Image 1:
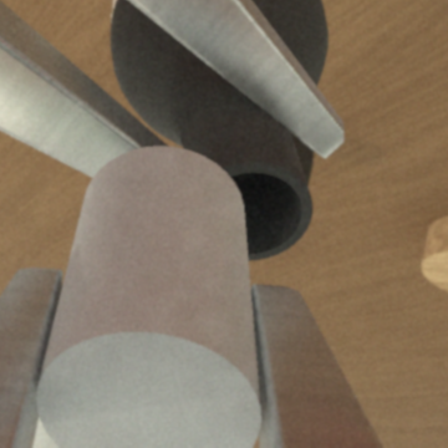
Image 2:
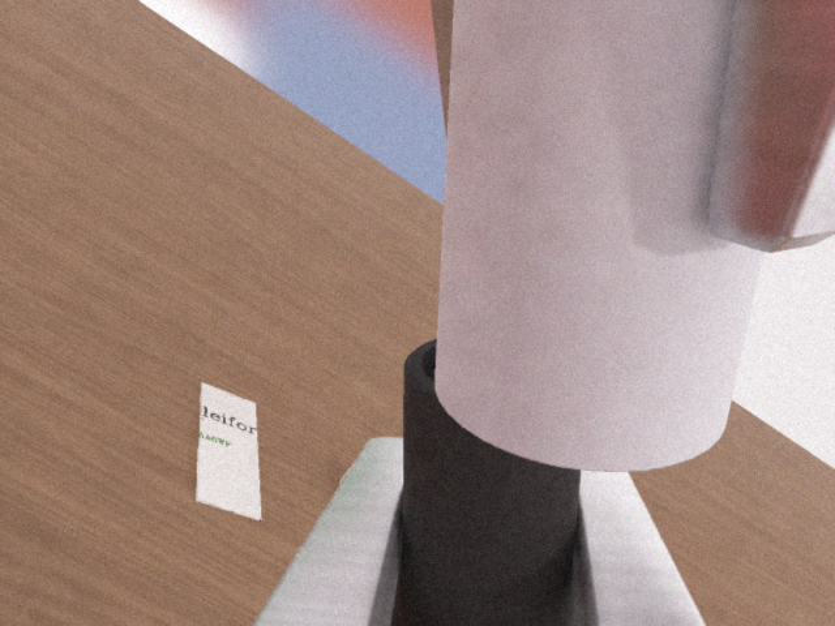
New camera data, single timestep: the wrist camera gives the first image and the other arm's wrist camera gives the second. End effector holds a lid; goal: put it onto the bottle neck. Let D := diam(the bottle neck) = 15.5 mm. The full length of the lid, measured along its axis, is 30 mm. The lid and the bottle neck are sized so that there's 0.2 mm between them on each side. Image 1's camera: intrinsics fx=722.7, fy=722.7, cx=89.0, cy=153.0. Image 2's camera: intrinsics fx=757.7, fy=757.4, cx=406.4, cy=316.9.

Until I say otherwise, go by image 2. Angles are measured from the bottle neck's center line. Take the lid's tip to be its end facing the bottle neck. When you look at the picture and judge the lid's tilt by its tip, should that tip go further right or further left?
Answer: The tip should go further right.
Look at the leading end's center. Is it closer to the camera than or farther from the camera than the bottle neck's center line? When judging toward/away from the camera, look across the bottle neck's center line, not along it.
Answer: closer
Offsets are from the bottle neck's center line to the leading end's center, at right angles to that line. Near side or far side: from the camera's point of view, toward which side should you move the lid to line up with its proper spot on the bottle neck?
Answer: Far side
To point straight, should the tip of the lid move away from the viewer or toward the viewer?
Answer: toward
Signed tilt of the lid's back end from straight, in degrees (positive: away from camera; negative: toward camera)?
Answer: -3°
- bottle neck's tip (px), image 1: [250, 214]
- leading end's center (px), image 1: [162, 213]
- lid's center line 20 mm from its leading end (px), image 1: [153, 330]
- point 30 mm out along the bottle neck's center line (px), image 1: [288, 410]
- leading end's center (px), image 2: [575, 393]
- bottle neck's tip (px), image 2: [496, 363]
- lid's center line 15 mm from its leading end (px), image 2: [603, 180]
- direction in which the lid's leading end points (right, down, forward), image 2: [-0.03, 0.92, 0.39]
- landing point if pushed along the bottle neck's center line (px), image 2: [572, 421]
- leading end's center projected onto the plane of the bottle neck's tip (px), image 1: [162, 203]
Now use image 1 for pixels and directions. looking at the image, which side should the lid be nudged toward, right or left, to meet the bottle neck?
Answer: right
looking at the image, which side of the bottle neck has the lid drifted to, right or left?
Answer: left
